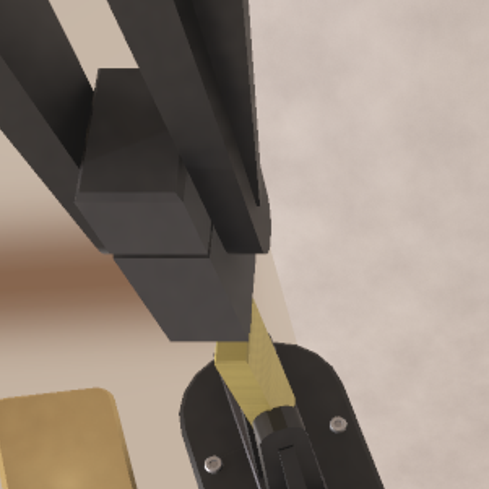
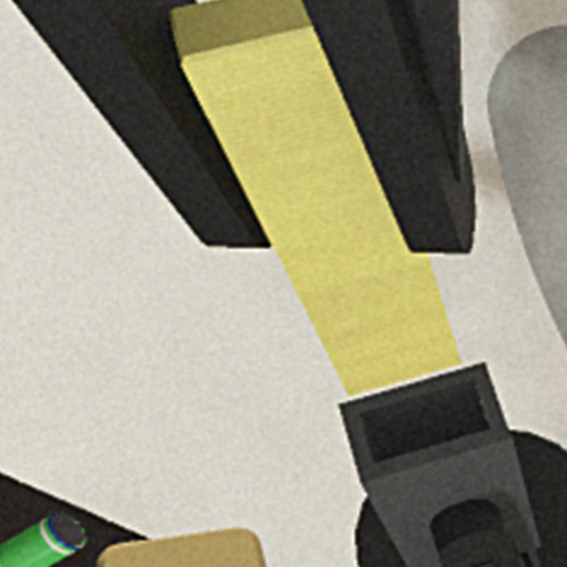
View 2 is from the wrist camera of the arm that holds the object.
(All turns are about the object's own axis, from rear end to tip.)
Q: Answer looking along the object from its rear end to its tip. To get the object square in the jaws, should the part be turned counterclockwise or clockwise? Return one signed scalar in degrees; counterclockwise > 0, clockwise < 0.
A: -21
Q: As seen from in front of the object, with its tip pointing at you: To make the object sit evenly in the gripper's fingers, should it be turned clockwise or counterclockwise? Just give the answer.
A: Counterclockwise
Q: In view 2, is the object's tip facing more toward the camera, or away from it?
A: Away
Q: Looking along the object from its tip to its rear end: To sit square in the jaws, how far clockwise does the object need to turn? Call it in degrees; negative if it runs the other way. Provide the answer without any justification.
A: -21
